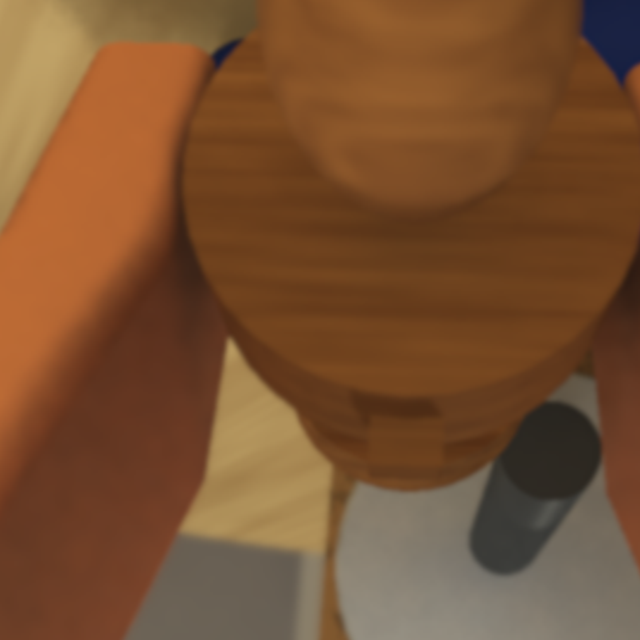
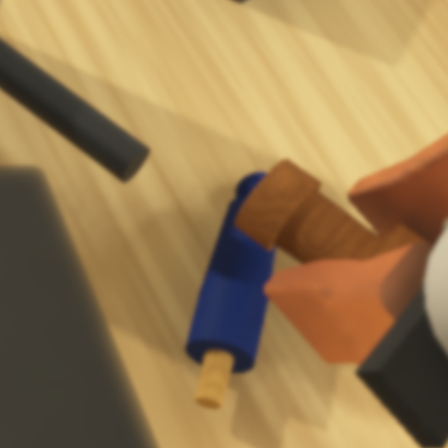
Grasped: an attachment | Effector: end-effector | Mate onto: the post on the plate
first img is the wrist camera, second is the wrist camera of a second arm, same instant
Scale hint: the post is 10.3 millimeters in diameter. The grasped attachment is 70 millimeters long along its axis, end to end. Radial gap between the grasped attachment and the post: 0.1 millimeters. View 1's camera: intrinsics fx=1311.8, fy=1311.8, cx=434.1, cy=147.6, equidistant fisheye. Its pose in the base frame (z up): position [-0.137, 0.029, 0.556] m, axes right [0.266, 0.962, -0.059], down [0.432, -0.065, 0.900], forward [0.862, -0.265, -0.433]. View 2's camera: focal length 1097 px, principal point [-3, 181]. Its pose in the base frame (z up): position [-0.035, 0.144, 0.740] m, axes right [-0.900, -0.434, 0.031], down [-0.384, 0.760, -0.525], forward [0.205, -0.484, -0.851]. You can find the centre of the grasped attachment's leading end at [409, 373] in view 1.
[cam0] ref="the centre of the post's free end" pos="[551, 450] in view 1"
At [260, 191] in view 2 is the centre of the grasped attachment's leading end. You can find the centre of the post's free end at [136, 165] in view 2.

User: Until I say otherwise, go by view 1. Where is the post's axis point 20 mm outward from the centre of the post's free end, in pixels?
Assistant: [576, 399]
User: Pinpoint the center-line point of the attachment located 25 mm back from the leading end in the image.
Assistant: [412, 265]
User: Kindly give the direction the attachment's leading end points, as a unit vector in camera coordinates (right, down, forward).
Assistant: [-0.02, 0.43, 0.90]
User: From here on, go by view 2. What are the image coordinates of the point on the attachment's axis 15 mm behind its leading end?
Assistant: [315, 231]
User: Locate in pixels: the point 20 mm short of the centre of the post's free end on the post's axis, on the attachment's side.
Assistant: [205, 217]
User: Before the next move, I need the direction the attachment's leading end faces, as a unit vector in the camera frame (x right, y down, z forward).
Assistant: [-0.74, -0.59, 0.34]
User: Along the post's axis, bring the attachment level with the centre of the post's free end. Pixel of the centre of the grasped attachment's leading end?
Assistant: [173, 129]
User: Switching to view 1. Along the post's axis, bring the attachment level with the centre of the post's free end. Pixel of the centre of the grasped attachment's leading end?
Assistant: [408, 442]
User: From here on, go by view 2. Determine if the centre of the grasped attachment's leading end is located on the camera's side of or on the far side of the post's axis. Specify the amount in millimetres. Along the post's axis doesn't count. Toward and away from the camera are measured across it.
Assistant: 8 mm to the far side
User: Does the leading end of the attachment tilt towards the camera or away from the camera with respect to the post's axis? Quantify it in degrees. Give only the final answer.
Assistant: 0.0°
